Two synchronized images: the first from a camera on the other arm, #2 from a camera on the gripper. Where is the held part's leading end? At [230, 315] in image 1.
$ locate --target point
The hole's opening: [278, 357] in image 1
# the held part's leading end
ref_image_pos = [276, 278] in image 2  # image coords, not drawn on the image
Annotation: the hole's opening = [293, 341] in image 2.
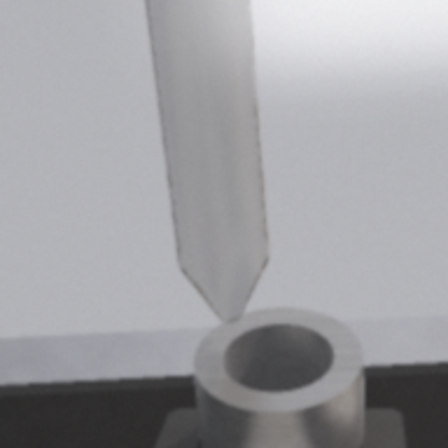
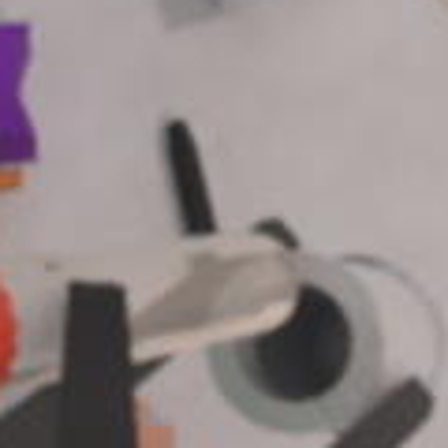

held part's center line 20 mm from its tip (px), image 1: [216, 182]
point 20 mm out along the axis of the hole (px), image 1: [271, 210]
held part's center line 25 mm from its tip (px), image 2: [200, 290]
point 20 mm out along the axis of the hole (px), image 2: [256, 339]
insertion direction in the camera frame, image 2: [0.27, 0.18, 0.95]
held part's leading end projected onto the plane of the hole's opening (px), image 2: [282, 279]
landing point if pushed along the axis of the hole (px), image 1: [231, 338]

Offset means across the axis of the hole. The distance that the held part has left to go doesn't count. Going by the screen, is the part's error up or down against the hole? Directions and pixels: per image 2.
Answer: The error is up on the screen.

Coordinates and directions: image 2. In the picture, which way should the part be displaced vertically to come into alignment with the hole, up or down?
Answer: Down

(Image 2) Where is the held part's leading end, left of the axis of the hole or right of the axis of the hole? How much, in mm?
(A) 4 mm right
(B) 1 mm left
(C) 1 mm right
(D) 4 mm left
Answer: B

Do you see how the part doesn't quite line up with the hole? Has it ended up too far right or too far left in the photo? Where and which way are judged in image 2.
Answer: It's ended up too far left.

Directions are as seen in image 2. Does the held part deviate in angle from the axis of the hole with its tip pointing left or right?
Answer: right

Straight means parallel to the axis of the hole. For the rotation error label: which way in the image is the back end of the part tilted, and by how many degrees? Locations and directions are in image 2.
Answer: Left, 6.2°

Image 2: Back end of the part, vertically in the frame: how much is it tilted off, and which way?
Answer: 4.9°, down

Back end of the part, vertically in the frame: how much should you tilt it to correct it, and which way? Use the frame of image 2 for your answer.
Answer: 4.9°, up

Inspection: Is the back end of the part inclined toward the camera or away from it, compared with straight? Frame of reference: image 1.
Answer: The back end is inclined 7.8° toward the camera.

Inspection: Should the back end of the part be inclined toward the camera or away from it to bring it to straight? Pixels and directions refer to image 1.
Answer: The back end should be inclined 7.8° away from the camera.
